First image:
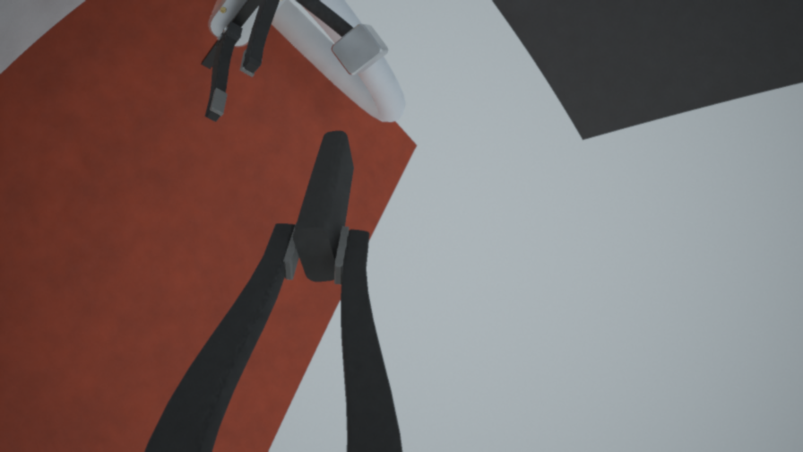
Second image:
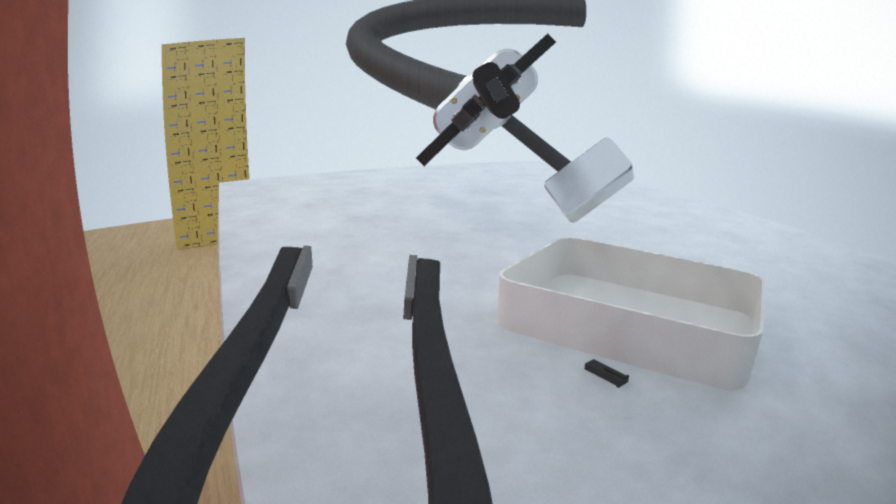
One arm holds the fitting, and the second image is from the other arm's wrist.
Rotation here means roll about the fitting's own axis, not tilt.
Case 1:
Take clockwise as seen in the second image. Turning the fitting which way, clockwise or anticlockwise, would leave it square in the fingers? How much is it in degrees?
13 degrees anticlockwise

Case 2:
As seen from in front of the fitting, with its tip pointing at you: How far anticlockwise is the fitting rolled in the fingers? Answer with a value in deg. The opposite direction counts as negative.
-13
